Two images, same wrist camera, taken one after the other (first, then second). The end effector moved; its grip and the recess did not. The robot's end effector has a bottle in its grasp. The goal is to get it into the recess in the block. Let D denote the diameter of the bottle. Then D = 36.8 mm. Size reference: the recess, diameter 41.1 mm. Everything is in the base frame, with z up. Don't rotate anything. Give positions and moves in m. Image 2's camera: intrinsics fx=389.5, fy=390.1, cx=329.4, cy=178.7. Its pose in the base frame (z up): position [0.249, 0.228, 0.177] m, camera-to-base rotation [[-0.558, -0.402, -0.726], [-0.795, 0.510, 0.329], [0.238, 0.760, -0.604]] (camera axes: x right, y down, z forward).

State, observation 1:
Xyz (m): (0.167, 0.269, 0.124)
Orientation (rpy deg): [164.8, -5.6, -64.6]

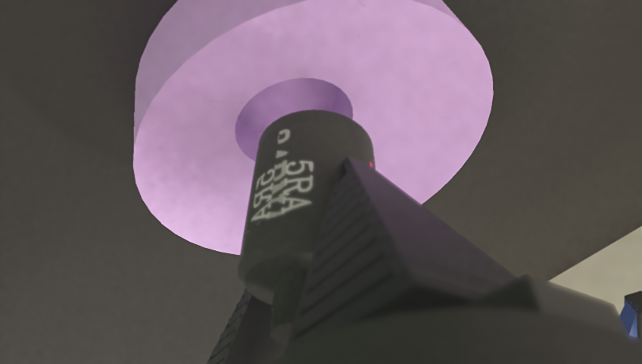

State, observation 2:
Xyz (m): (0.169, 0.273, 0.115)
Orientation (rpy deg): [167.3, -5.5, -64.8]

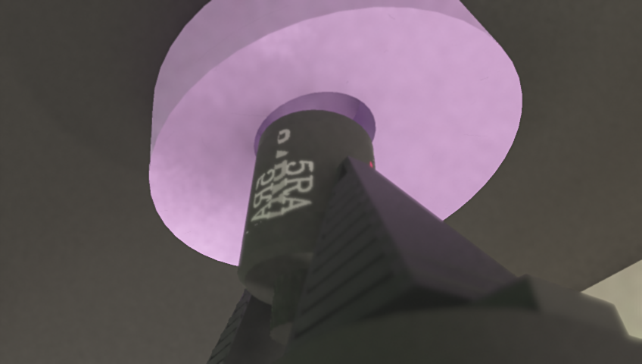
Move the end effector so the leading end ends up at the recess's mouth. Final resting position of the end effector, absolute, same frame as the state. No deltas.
(0.168, 0.273, 0.111)

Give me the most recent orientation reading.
[167.3, -5.5, -64.8]

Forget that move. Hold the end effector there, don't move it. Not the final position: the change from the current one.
(0.000, 0.000, 0.000)
